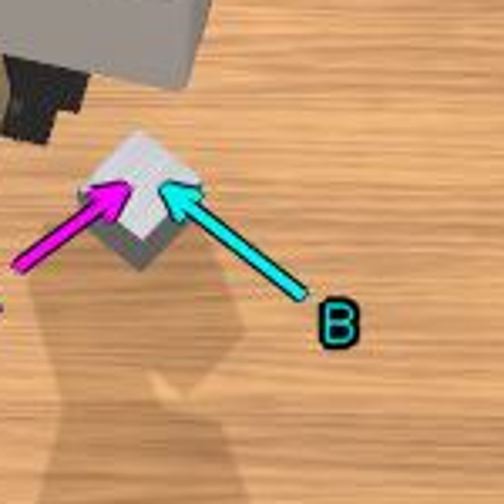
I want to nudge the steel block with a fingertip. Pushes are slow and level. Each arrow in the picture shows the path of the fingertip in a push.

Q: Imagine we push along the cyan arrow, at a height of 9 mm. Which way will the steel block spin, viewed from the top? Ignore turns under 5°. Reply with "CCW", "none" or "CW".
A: CCW
